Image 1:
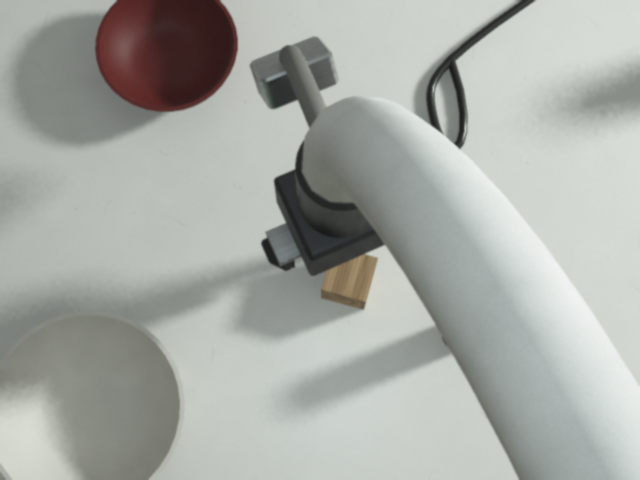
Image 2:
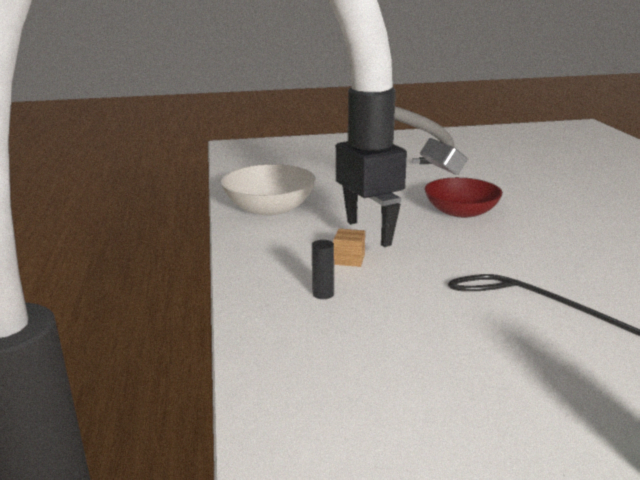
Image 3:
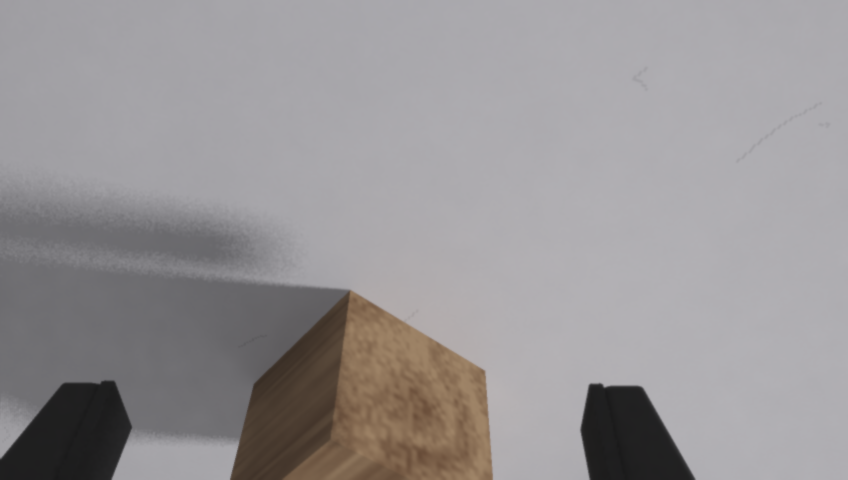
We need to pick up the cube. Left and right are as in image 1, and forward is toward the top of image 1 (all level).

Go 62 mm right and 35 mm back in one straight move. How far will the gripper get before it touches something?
About 22 mm
